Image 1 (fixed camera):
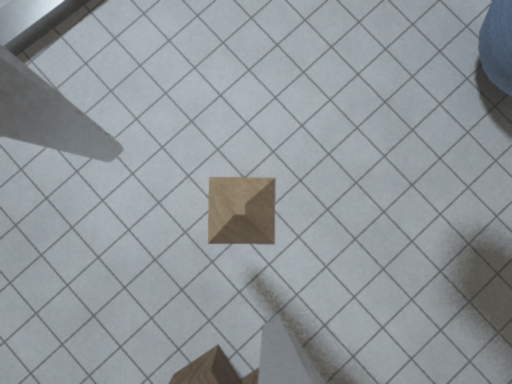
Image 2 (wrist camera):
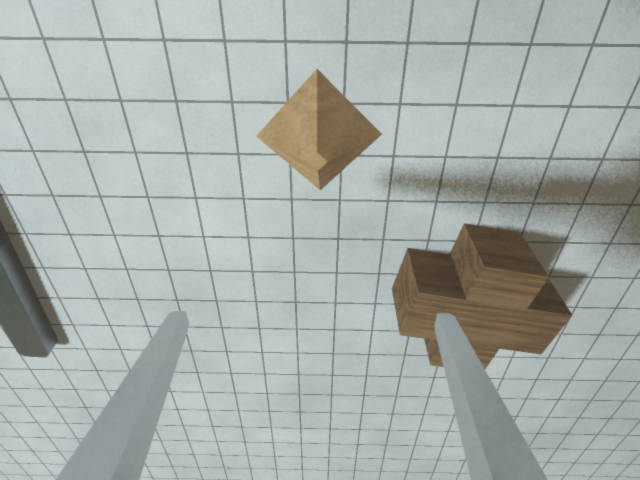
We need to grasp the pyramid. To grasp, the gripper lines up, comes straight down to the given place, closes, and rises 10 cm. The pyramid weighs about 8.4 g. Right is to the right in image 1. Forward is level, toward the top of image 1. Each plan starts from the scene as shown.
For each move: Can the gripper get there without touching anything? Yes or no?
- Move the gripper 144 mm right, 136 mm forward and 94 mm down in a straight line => No
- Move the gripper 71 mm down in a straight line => Yes
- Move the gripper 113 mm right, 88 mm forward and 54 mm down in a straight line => Yes
